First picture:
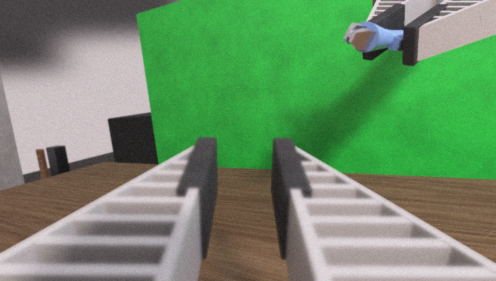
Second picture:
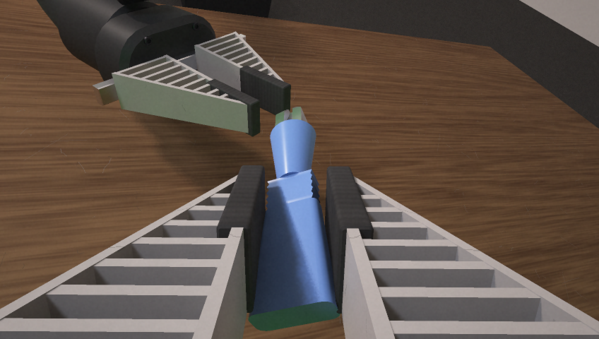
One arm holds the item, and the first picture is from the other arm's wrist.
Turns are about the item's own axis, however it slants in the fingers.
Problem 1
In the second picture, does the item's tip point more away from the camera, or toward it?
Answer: Away
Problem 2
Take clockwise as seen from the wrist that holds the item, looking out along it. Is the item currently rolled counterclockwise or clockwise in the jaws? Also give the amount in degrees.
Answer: Counterclockwise, 21°
